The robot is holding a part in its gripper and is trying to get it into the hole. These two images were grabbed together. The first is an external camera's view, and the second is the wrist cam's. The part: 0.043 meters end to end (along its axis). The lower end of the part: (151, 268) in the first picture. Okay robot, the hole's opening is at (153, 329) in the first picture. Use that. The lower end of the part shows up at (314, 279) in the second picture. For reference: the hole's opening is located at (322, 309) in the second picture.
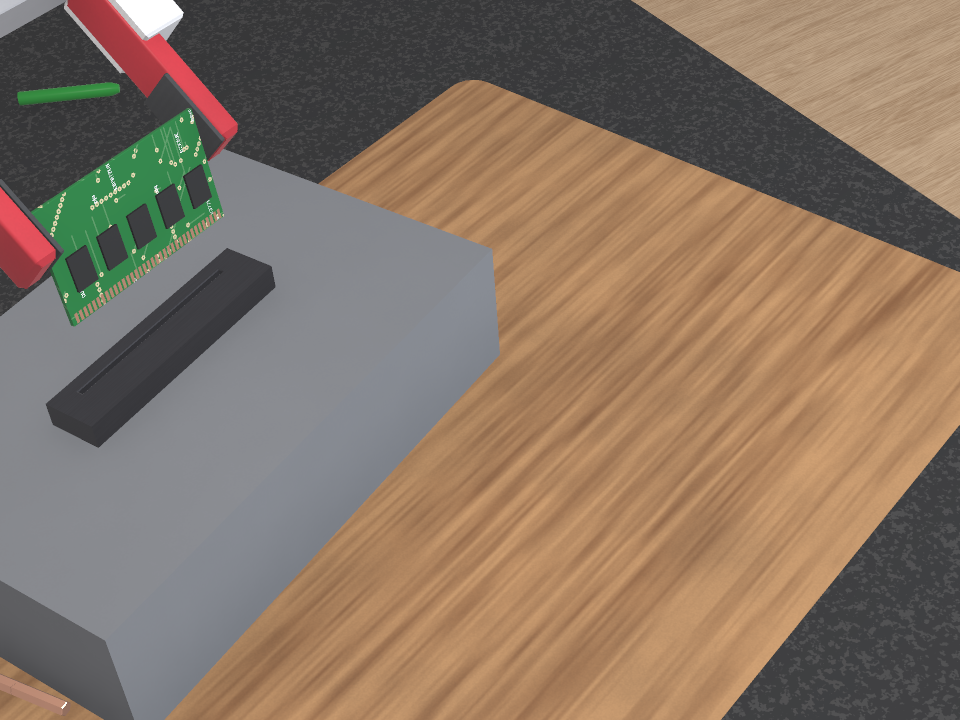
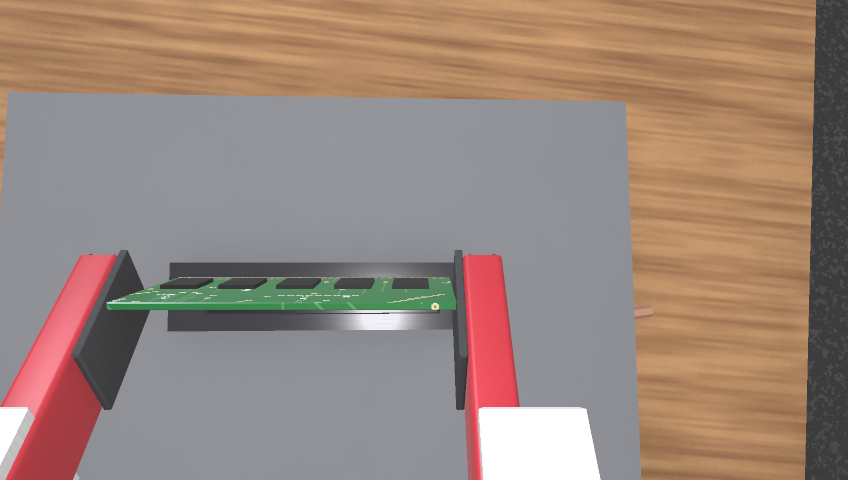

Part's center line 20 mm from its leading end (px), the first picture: (133, 218)
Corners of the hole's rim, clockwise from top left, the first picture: (80, 389), (216, 271), (220, 272), (84, 391)
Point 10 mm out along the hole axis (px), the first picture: (147, 308)
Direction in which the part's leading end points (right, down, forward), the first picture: [0.18, 0.81, 0.55]
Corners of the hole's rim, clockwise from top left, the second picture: (208, 307), (435, 305), (435, 312), (207, 313)
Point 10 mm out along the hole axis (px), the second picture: (320, 309)
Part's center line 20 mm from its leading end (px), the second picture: (301, 290)
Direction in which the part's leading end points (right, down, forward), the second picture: [0.00, -0.07, 1.00]
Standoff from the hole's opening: 31.5 mm
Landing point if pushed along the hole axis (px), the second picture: (324, 285)
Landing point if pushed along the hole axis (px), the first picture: (169, 336)
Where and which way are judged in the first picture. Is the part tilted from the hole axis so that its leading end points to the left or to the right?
Right
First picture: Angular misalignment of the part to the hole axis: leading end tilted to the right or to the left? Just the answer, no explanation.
Right
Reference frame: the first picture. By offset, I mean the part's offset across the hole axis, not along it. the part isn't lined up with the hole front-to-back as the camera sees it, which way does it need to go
back, away from the camera
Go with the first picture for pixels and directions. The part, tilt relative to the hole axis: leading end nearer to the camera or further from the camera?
Nearer
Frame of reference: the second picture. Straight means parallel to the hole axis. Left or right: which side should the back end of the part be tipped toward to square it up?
Right
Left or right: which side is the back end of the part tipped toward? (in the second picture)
Left
